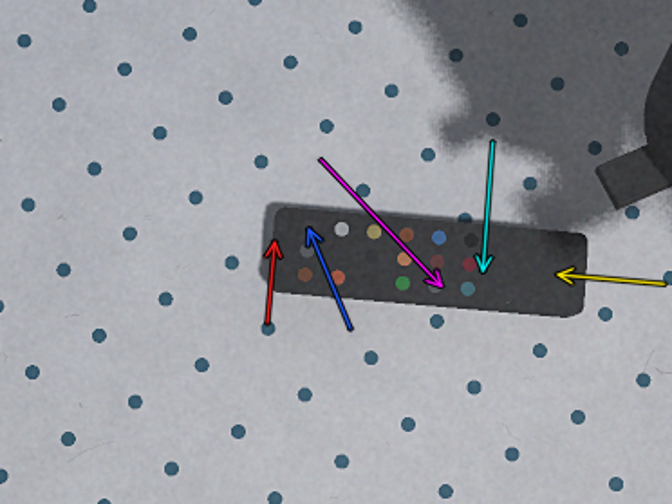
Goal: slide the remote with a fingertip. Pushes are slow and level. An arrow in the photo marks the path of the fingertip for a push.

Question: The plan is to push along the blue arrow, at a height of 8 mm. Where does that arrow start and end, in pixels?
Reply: From (350, 328) to (309, 229)

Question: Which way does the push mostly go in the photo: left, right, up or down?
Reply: up

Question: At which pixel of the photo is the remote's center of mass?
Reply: (426, 263)

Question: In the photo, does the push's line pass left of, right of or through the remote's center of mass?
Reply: Left of it

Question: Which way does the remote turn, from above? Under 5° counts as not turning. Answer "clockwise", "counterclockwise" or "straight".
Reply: clockwise
